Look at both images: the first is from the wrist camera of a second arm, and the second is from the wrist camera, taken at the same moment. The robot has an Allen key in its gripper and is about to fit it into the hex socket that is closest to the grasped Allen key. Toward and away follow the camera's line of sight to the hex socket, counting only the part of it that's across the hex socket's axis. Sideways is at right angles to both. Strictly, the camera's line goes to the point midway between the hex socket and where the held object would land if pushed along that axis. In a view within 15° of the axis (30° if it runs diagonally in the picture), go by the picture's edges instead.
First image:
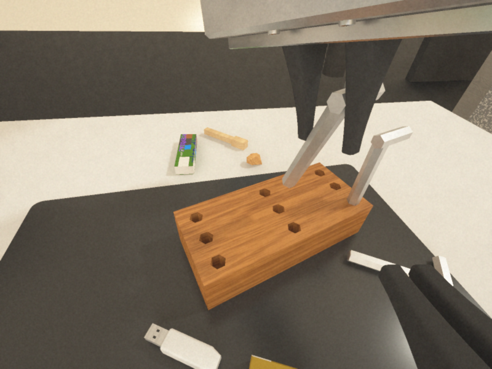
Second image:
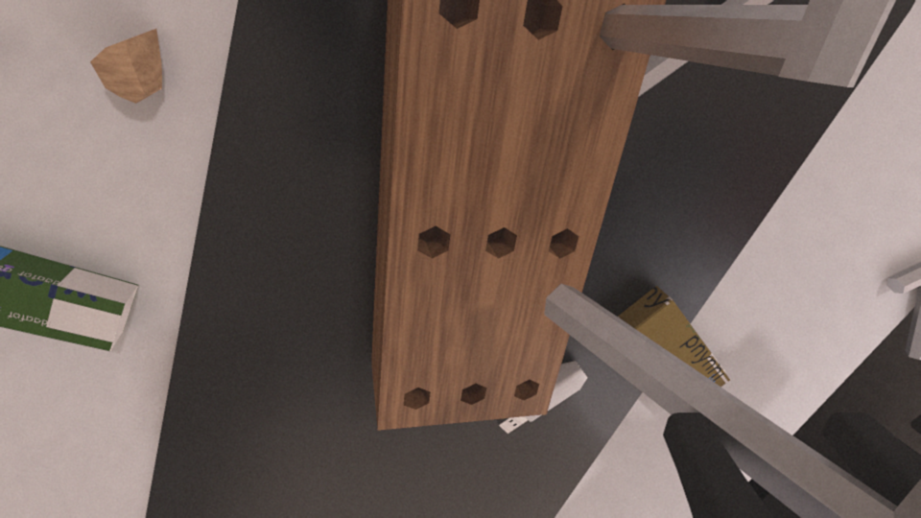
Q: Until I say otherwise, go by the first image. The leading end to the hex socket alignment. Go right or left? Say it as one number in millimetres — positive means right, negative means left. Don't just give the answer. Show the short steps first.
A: Leading end at (288, 182), hex socket at (278, 208)
Gap along the axis ≈ 30.0 mm
Pushed straight in, it lands at (281, 212)
Its miss has a component of 4.0 px right
Scale that way ≈ 1.35 px/mm
Offset = 4.0 / 1.35 = 3.0 mm
Final answer: -3.0
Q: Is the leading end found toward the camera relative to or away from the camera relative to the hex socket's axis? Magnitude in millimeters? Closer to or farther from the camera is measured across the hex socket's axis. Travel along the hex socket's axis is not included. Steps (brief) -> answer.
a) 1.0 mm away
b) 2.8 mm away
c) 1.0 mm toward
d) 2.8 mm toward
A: The first image: leading end at (288, 182), hex socket at (278, 208)
The second image: leading end at (557, 299), hex socket at (501, 243)
Let g be the gap along the axis, d the offset away from the first image's camera, and s the offset to the right in the first image
s ≈ 3.0 mm
In the first image it looks 18.3 mm out along the axis: 0.68 g + 0.73 d - 0.01 s = 18.3
In the second image it looks 18.2 mm out along the axis: 0.54 g - 0.84 d - 0.11 s = 18.2
Solving: g = 30.0 mm, d = -2.8 mm
Final answer: d
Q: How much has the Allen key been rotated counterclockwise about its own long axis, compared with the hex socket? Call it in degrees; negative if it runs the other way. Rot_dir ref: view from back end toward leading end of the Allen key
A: 7
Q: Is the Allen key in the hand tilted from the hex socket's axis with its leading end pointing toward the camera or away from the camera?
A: away
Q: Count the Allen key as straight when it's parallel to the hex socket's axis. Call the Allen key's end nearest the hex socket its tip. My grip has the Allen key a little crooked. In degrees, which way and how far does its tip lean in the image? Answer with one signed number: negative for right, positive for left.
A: 13°
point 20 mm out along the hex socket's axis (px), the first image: (282, 189)
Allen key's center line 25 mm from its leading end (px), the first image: (303, 160)
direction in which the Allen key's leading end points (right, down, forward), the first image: [-0.20, 0.51, 0.83]
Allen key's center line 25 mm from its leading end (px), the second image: (645, 363)
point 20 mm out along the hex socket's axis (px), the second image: (525, 278)
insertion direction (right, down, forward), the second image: [-0.23, -0.47, 0.85]
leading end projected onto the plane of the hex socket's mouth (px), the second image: (515, 242)
